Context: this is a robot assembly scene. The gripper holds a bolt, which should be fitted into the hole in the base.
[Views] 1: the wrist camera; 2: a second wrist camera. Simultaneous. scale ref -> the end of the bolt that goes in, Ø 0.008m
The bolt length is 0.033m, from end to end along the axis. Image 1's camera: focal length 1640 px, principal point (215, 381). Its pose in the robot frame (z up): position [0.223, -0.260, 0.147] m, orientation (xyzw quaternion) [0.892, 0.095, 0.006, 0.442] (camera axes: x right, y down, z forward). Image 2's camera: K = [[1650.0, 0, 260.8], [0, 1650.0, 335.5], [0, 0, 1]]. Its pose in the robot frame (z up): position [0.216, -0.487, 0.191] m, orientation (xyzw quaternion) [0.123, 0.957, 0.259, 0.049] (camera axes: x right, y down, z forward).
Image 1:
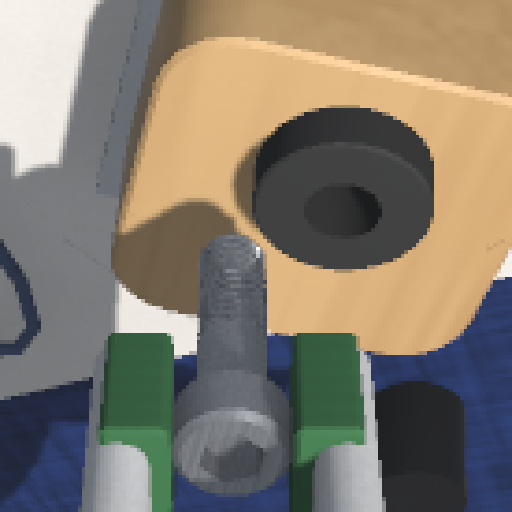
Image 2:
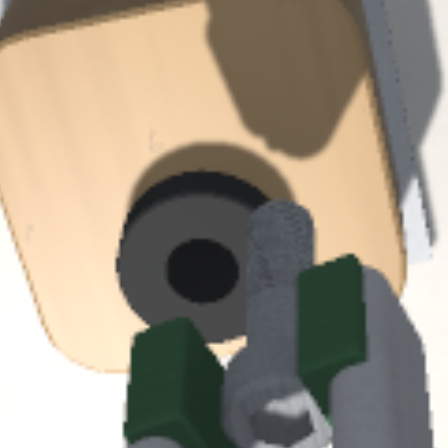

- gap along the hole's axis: 4.8 mm
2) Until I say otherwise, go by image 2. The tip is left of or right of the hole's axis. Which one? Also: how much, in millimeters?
9.0 mm right
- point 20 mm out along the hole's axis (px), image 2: (191, 355)
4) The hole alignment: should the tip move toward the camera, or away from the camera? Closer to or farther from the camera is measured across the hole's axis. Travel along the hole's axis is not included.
away
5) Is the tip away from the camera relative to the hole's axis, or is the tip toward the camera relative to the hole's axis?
toward
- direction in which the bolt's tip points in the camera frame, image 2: [0.01, -0.67, 0.75]
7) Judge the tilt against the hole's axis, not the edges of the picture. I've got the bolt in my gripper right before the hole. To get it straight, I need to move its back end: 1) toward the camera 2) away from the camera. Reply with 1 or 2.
1
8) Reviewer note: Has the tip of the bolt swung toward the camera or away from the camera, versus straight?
The tip has swung 11° toward the camera.
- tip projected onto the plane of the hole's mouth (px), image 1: (234, 228)
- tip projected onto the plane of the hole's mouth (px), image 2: (282, 206)
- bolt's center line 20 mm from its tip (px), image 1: (232, 372)
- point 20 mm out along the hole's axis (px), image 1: (338, 345)
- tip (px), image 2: (281, 225)
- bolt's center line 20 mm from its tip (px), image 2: (281, 338)
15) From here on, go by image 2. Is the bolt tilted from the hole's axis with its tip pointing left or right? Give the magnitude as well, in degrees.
2 degrees left
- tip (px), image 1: (232, 259)
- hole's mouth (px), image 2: (202, 271)
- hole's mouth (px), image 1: (342, 211)
